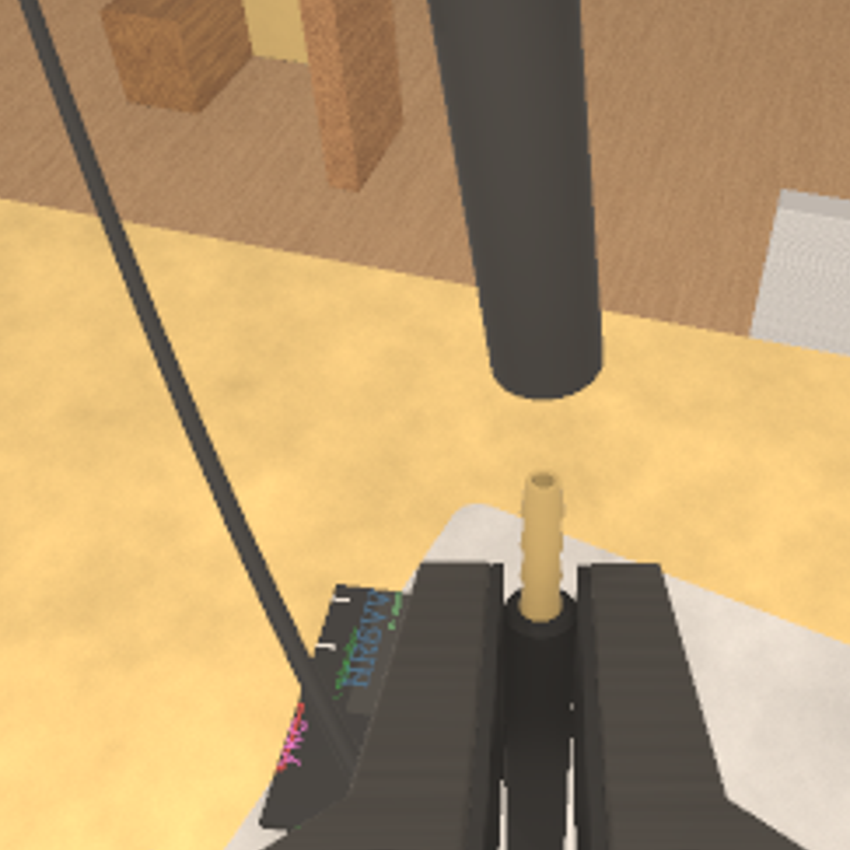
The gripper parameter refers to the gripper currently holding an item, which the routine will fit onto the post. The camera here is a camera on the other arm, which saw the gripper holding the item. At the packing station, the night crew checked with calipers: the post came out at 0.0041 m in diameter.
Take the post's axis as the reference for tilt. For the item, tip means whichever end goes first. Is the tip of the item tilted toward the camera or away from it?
away
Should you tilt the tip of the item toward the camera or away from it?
toward
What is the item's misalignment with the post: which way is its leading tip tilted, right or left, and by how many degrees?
Right, 6 degrees
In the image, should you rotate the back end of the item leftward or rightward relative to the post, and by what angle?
Rightward, 6°
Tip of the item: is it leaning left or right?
Right.
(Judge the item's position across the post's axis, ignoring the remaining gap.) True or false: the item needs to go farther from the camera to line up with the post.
True
